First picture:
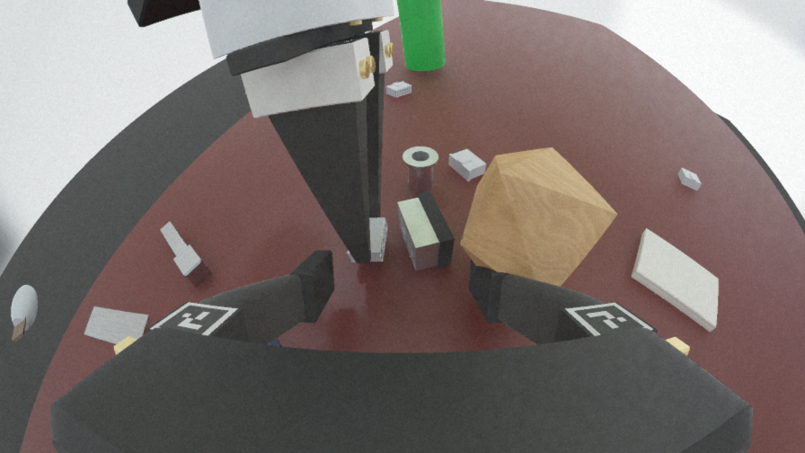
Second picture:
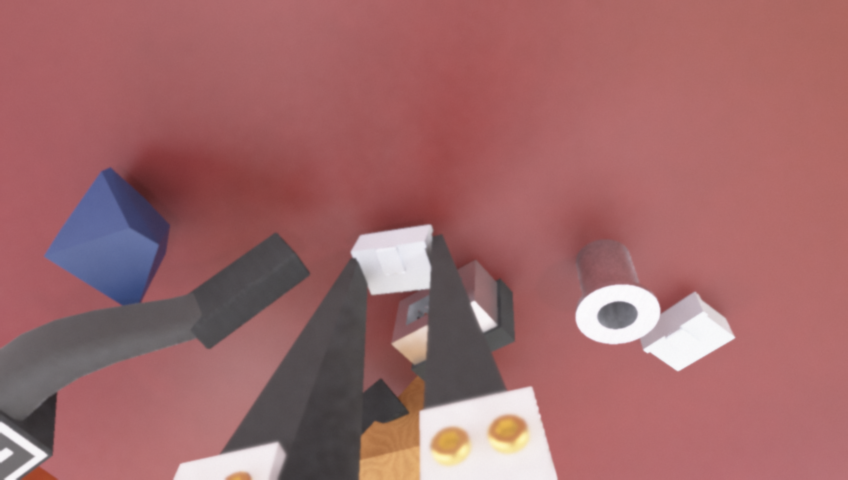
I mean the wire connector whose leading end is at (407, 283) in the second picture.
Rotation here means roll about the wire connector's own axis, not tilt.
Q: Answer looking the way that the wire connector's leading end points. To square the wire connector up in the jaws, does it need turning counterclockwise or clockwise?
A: counterclockwise
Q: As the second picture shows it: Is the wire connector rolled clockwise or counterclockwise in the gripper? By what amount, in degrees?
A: 13.4° clockwise
